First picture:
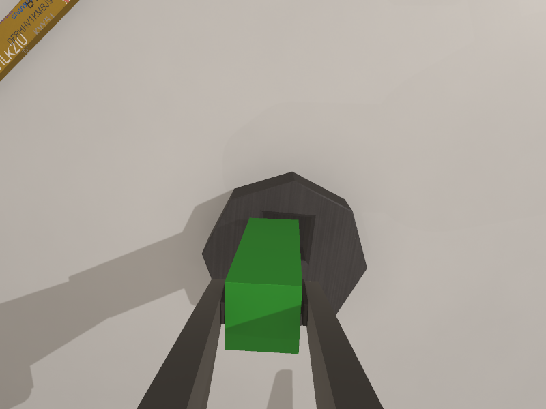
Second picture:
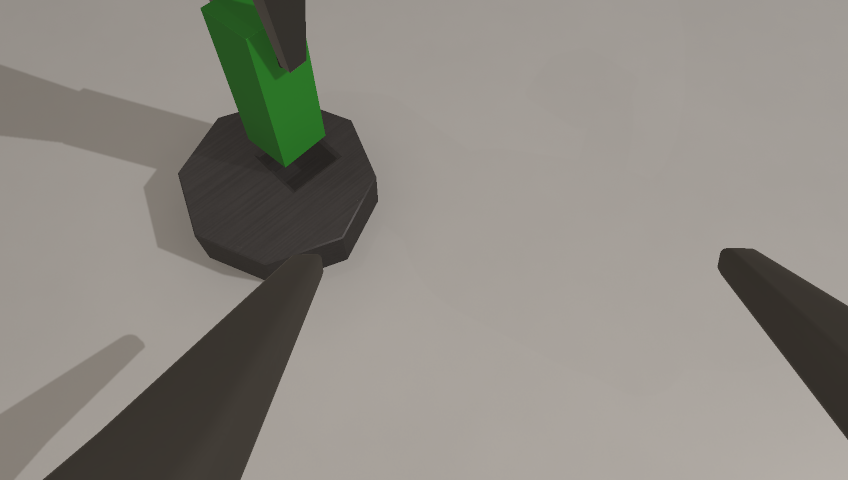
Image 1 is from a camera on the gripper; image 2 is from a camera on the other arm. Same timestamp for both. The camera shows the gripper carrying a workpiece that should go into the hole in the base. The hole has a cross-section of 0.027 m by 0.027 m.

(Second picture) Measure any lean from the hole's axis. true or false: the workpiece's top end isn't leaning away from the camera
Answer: false

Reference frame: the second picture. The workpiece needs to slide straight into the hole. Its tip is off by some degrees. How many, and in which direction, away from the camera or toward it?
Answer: 4 degrees, toward the camera.

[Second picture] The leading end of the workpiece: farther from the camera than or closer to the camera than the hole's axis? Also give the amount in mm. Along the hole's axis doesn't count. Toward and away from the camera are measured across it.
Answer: Farther, 6 mm

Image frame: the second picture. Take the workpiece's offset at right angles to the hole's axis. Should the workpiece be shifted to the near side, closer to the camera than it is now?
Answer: Yes

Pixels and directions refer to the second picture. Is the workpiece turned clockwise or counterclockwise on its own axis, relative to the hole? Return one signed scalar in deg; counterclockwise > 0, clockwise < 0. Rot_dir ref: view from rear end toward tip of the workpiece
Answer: +4
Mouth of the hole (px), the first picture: [285, 238]
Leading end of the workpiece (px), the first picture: [273, 241]
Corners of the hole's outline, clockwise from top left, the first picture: [263, 213], [312, 218], [305, 262], [259, 258]
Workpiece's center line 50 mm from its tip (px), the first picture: [267, 285]
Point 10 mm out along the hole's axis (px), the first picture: [285, 246]
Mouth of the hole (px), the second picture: [297, 155]
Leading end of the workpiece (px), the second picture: [287, 137]
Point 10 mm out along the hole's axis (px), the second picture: [294, 143]
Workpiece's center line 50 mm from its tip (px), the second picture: [264, 57]
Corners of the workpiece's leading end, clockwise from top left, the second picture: [248, 139], [289, 109], [325, 135], [285, 167]
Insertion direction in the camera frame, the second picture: [-0.03, 0.45, 0.89]
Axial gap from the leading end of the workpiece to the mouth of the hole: 8 mm
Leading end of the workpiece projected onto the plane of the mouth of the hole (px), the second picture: [290, 146]
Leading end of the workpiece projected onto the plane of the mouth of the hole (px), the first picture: [273, 236]
